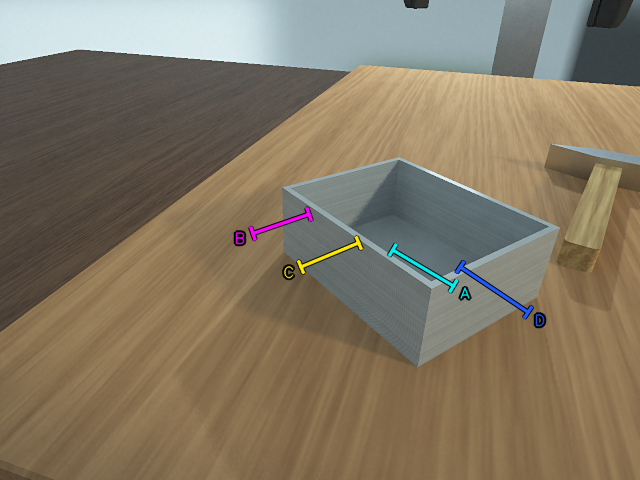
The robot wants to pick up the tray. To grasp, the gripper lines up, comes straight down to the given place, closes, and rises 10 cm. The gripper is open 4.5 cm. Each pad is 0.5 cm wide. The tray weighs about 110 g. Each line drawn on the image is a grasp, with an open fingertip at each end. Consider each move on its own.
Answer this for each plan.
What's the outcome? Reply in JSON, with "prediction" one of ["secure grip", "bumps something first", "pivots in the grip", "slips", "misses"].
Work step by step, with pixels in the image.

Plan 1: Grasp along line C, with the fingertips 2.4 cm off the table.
Open fingertips: (300, 266) and (358, 242)
Way in: clear.
The fingers overlap it by 2.6 cm from their tips.
Width at the pads: 0.3 cm
Once gripped, the pads press on it head-on.
Weight: about 110 g
Center of mass: (405, 249), 5.2 cm horizontally from the middle of where it's gripped
The pads can hold that.
Answer: {"prediction": "secure grip"}

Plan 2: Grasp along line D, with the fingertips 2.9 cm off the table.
Open fingertips: (460, 266) and (528, 312)
Way in: clear.
The fingers overlap it by 2.0 cm from their tips.
Width at the pads: 0.3 cm
Once gripped, the pads press on it head-on.
Weight: about 110 g
Center of mass: (405, 249), 6.3 cm horizontally from the middle of where it's gripped
The pads can hold that.
Answer: {"prediction": "secure grip"}
